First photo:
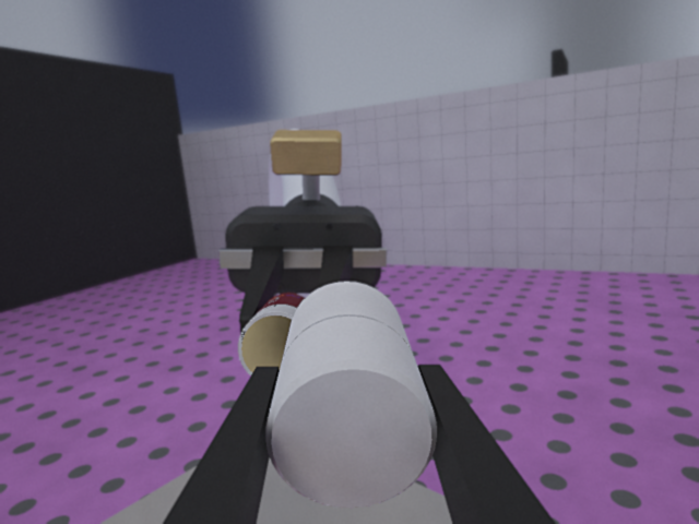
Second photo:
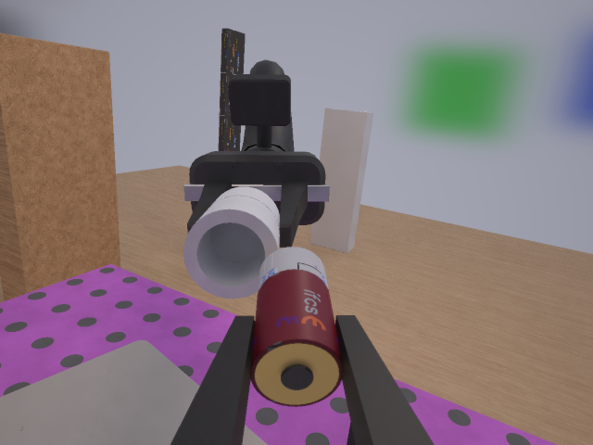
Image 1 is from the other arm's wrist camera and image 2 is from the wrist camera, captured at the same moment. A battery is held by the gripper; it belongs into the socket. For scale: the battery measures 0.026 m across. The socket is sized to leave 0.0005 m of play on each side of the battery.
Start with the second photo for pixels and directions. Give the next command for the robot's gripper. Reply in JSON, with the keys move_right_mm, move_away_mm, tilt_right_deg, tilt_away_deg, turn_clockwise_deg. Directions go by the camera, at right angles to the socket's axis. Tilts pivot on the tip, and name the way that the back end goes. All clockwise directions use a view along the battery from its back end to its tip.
{"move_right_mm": -25.1, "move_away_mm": -2.4, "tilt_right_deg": -3, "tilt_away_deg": -11, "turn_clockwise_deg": 0}
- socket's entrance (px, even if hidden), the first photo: (346,335)
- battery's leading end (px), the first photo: (275,348)
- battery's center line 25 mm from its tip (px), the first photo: (283,332)
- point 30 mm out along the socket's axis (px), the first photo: (344,304)
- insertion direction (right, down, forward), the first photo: [0.03, 0.27, -0.96]
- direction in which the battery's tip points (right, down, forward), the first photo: [0.04, 0.07, -1.00]
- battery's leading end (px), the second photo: (292,275)
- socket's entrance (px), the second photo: (231,255)
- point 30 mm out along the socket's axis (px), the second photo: (218,286)
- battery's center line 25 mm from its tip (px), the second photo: (294,316)
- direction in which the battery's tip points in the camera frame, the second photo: [-0.04, -0.44, 0.90]
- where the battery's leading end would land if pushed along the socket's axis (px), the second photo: (292,270)
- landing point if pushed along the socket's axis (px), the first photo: (273,354)
